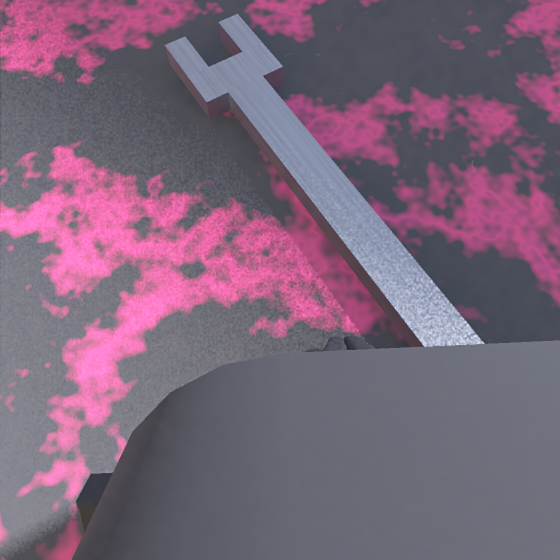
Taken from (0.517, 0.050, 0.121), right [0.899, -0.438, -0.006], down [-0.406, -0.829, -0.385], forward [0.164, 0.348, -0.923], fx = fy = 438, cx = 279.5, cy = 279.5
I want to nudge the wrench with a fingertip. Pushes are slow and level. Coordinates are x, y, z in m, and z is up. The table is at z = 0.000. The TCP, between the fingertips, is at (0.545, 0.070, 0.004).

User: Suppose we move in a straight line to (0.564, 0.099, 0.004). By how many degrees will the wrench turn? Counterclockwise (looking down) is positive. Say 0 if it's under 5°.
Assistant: 7

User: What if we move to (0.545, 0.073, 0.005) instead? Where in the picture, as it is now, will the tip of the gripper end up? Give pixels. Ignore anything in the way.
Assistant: (337, 329)

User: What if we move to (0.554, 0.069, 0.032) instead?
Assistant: (396, 295)
